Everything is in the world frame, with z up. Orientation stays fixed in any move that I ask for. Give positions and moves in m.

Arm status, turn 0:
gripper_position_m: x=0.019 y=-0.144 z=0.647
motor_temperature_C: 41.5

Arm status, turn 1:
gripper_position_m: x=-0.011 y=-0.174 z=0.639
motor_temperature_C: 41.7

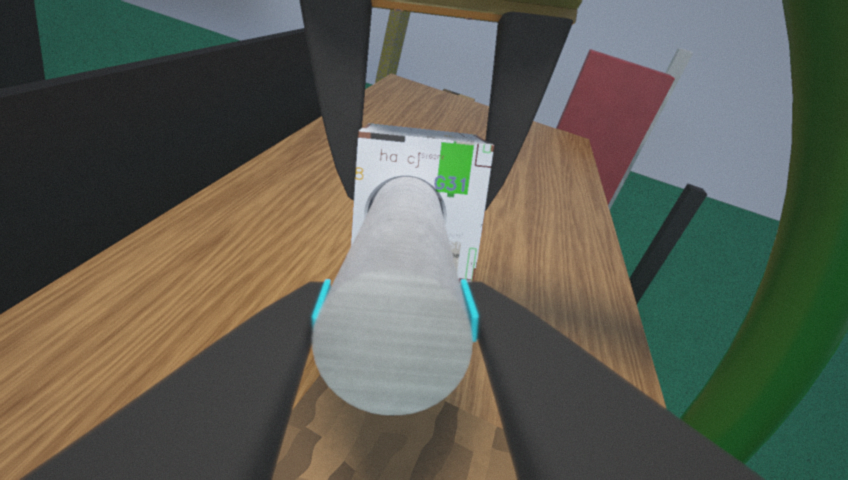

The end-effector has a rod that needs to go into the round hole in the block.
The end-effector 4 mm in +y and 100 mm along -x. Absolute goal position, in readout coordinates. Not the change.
x=-0.111 y=-0.170 z=0.639
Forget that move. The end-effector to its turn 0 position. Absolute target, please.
x=0.019 y=-0.144 z=0.647
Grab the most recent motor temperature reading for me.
41.7 C
